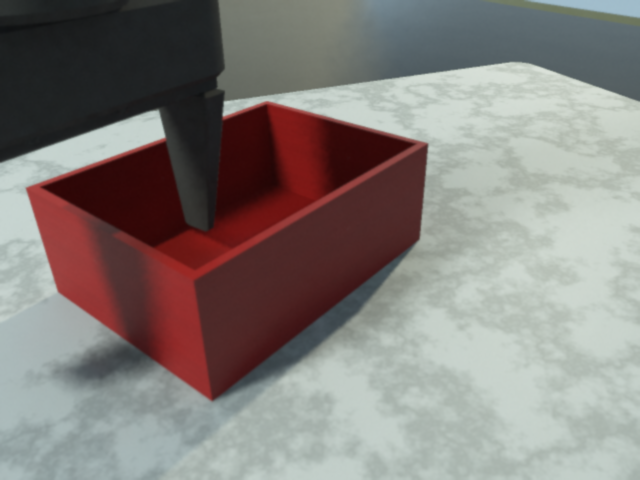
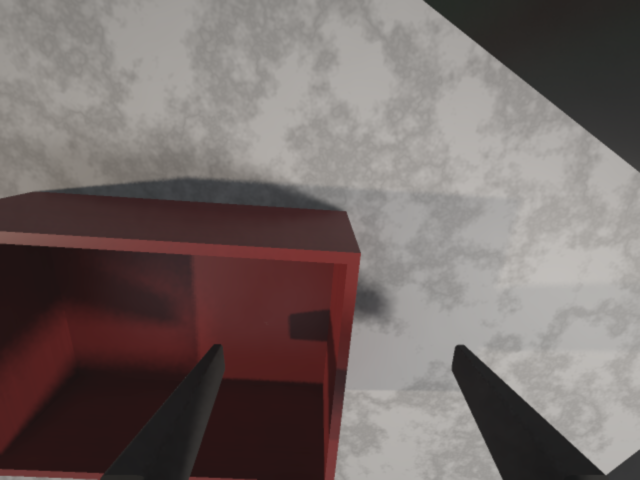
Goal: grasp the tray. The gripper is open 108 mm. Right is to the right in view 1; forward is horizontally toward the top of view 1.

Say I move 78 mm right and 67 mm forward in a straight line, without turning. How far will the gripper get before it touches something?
About 55 mm
